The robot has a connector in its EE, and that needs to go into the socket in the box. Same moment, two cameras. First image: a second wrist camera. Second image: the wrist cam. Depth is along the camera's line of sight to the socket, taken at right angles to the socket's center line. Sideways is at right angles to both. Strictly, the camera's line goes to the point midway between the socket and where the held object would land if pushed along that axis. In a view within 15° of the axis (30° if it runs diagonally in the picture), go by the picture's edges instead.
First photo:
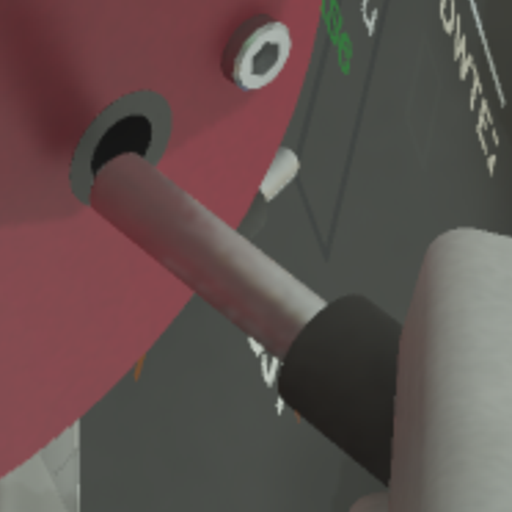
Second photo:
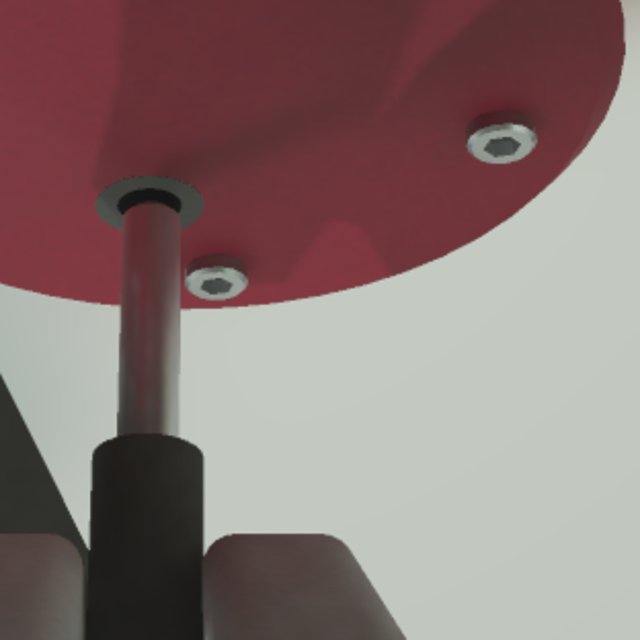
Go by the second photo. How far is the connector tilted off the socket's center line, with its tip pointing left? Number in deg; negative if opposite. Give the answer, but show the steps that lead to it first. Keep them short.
Tip at [151, 212]
20 mm back along its center line: [147, 488]
If it were straight, that would be at [153, 488]
The difference has a component of 6.2 px left
At about 16.07 px/mm, that's 6.2 / 16.07 = 0.4 mm
Its back end leans asin(0.4 / 20) = 1° that way, so its tip points right
Answer: -1

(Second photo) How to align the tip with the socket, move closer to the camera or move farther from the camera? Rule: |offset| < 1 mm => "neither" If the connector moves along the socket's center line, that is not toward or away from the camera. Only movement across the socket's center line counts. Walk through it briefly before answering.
The second photo: tip at [151, 212], socket at [149, 205]
The first photo: tip at [110, 177], socket at [121, 148]
Let g be the gap along the axis, d the offset away from the second photo's camera, and s the offset to the right in the second photo
s ≈ 0.1 mm
In the second photo it looks 0.5 mm out along the axis: 0.85 g + 0.53 d = 0.5
In the first photo it looks 1.7 mm across the axis (down is positive): -0.61 d - 0.79 s = 1.7
Solving: g = 2.4 mm, d = -2.9 mm
Answer: farther

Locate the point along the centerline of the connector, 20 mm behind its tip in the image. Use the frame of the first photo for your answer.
[352, 371]

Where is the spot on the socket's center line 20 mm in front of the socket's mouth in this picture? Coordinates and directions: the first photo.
[359, 329]

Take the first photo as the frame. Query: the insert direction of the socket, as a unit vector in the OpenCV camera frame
[-0.73, -0.45, 0.52]

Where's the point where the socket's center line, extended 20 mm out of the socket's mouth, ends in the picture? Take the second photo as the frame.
[151, 472]

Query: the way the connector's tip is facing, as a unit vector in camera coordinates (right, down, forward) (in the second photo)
[0.02, -0.75, 0.66]

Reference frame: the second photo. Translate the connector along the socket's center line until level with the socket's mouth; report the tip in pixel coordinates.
[151, 182]

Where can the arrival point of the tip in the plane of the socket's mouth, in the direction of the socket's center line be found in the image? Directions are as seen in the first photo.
[83, 157]

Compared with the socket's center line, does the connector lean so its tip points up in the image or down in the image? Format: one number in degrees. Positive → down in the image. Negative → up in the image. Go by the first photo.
-1

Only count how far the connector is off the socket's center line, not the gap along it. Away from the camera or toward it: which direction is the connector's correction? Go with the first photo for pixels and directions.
Away from the camera.

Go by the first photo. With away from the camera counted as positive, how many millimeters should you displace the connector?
2.4 mm
